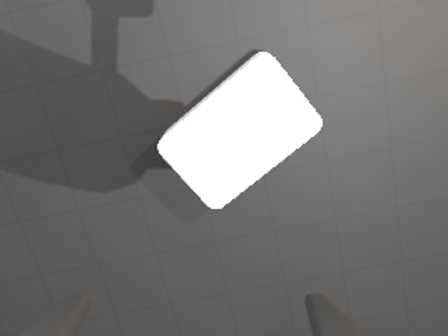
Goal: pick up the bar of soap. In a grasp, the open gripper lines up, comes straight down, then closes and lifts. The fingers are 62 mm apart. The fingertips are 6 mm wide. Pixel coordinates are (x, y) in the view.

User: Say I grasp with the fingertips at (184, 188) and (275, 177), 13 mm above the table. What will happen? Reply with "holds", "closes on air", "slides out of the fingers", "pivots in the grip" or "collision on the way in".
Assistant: slides out of the fingers
